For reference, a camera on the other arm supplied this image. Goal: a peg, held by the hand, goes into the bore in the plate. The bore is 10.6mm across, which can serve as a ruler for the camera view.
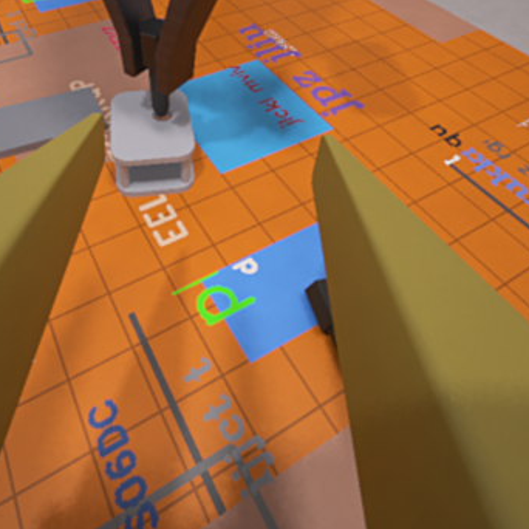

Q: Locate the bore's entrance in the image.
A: [162, 114]
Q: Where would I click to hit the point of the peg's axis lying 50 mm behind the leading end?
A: [155, 40]
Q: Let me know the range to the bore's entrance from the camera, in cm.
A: 26.8 cm
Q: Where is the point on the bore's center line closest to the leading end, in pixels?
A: [162, 110]
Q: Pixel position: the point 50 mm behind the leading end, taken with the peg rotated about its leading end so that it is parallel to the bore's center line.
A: [157, 34]
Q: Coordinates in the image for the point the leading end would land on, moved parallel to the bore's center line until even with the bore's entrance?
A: [161, 116]
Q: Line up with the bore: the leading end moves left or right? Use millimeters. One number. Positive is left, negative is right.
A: -0.6
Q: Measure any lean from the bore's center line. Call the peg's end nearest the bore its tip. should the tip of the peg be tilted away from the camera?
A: no
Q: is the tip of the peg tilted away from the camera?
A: yes
